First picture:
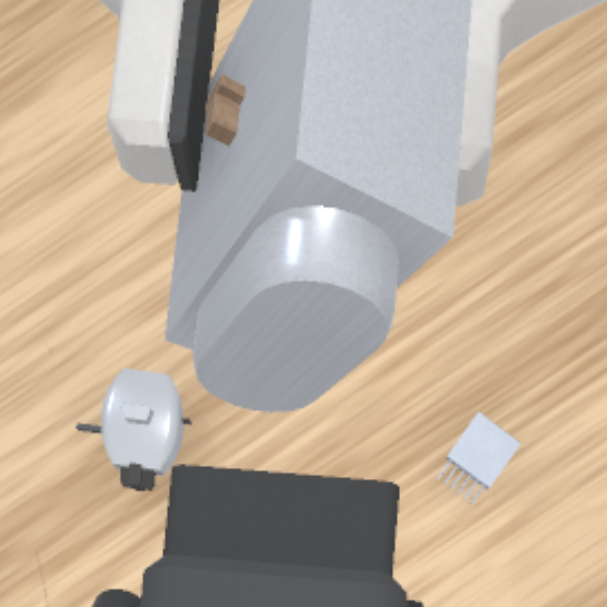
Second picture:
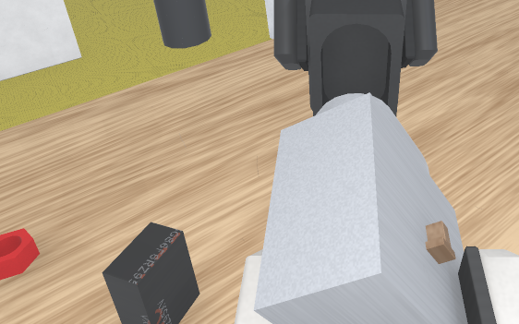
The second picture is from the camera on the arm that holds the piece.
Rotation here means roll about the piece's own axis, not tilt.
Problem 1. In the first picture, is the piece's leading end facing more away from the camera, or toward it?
Toward
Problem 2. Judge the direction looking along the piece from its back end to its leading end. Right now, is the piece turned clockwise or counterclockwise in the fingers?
Counterclockwise
